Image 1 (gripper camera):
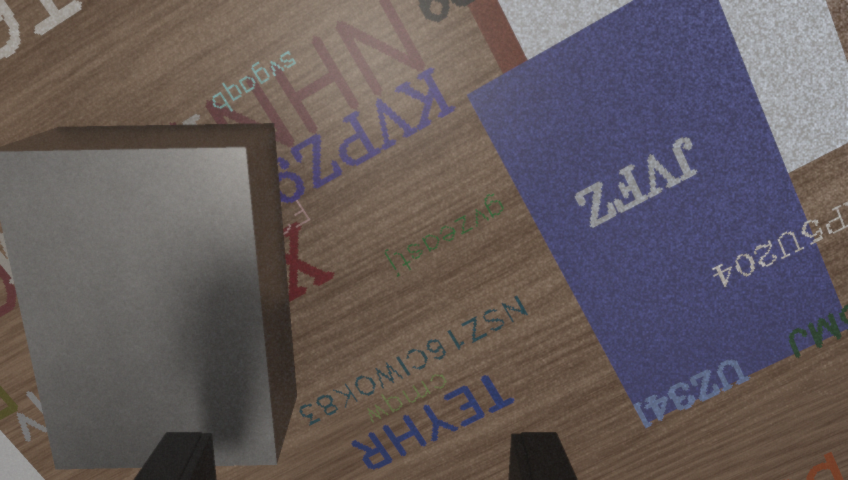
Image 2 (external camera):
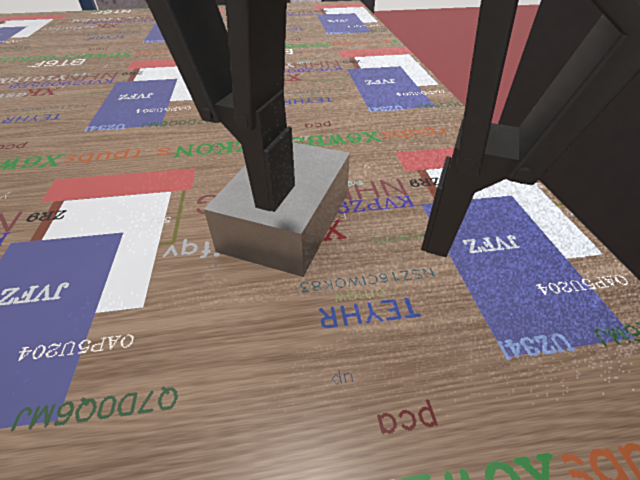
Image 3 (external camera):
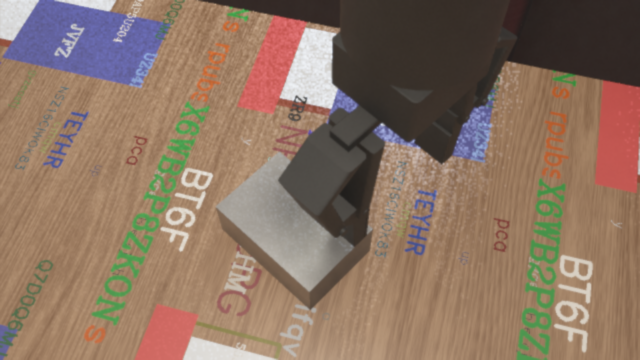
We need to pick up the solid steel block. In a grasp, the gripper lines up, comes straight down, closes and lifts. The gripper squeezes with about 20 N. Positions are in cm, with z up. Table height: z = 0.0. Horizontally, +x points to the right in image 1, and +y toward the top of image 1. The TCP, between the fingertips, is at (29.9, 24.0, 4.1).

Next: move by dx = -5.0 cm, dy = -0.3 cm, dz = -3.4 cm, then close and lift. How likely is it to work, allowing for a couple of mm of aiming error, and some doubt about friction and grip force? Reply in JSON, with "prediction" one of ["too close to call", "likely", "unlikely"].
{"prediction": "too close to call"}
